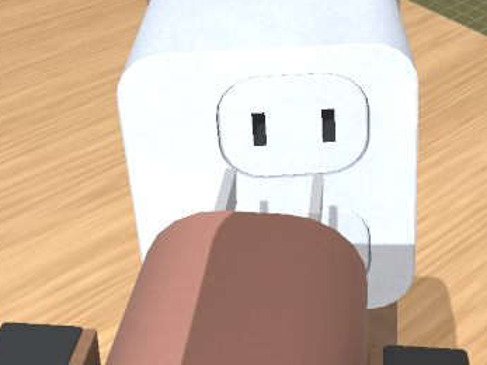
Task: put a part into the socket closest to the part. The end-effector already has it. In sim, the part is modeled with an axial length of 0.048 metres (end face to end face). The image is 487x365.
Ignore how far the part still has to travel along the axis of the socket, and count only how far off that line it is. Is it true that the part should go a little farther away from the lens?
Yes
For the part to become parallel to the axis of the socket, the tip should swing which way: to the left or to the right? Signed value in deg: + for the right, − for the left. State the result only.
-6
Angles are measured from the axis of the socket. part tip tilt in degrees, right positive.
6
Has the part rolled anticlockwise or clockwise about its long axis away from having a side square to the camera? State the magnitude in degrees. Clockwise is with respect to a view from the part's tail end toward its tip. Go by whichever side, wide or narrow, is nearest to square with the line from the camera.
9° anticlockwise
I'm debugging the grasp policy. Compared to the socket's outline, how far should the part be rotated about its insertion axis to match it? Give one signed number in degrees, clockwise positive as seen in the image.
-3°
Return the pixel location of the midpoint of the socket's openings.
(294,127)
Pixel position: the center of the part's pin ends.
(275,186)
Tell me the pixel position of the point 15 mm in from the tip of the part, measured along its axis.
(260,264)
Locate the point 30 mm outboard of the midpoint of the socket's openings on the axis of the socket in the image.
(294,248)
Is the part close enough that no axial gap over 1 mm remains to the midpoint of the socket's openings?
no
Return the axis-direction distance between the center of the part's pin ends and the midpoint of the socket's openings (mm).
27.0
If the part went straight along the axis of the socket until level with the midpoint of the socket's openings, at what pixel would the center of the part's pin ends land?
(278,85)
